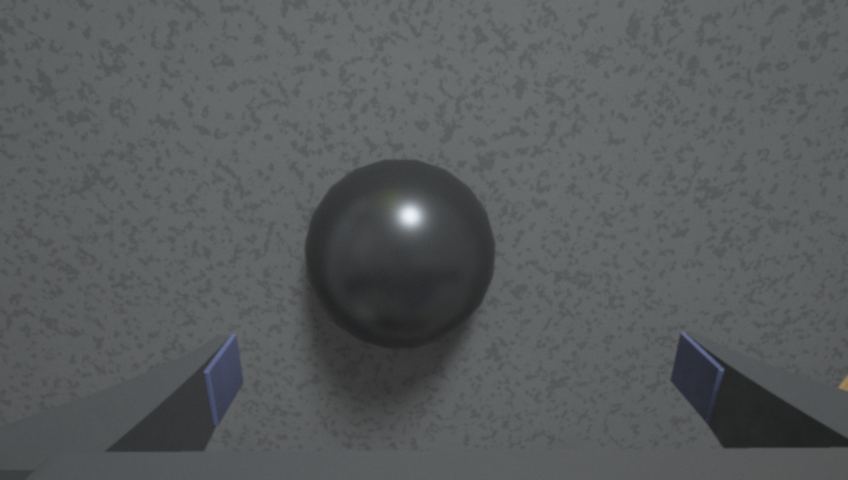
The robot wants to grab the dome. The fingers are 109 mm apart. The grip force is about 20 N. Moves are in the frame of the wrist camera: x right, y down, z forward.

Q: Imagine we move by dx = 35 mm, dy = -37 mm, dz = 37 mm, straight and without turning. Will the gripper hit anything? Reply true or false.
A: true

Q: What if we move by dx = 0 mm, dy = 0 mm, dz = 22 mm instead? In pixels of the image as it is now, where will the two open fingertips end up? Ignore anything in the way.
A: [270, 339] and [634, 338]

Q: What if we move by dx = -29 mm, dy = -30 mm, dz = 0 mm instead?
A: [125, 238] and [560, 237]

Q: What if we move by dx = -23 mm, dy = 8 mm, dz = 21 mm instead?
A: [192, 367] and [559, 365]

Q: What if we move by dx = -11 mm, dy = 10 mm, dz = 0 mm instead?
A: [197, 398] and [632, 396]

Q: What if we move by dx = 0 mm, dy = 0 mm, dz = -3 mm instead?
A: [235, 361] and [681, 360]
